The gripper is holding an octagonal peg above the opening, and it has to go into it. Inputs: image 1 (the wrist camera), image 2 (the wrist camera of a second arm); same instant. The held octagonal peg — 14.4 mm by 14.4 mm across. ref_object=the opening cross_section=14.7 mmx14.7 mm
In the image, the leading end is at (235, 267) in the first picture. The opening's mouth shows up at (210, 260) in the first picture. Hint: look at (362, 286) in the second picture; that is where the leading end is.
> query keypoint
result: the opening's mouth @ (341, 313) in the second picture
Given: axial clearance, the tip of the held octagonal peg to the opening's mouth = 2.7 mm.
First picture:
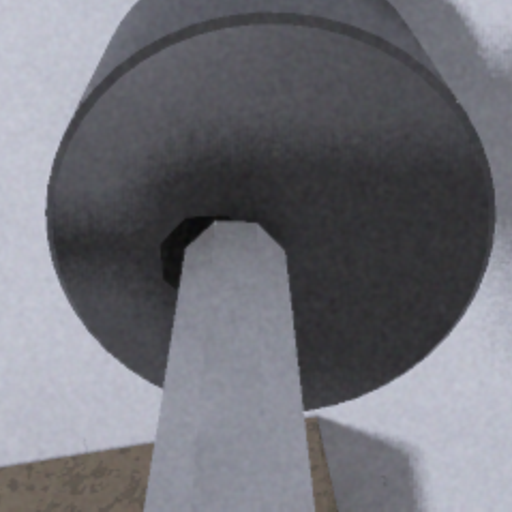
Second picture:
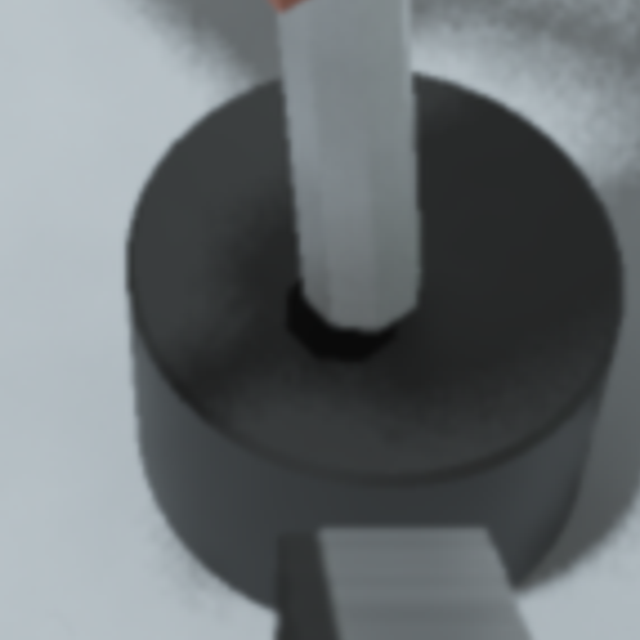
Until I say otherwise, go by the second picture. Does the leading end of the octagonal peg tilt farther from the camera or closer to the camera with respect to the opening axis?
closer
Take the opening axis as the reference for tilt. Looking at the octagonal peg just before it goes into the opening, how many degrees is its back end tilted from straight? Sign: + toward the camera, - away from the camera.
-5°
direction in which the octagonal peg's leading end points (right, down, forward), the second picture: [0.16, 0.73, 0.67]
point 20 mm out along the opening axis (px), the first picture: (204, 347)
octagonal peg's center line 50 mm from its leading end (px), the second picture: (344, 23)
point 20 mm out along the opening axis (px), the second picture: (347, 230)
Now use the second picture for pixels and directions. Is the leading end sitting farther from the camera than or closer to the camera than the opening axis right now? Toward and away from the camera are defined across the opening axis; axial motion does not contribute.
farther
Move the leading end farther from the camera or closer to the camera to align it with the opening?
closer
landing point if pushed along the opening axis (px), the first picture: (235, 257)
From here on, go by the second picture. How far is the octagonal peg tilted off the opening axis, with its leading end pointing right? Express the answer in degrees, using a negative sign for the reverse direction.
5
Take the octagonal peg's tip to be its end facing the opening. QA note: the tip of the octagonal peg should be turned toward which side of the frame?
Left
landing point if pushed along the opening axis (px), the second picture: (361, 296)
